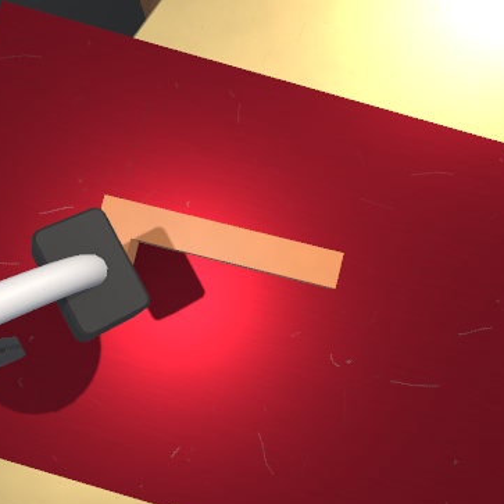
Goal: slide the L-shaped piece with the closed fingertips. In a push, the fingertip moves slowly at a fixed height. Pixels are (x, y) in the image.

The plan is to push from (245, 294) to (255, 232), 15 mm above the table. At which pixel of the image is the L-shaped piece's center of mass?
(190, 251)

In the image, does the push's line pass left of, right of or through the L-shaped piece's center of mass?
Right of it

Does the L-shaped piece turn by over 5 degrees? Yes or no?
Yes
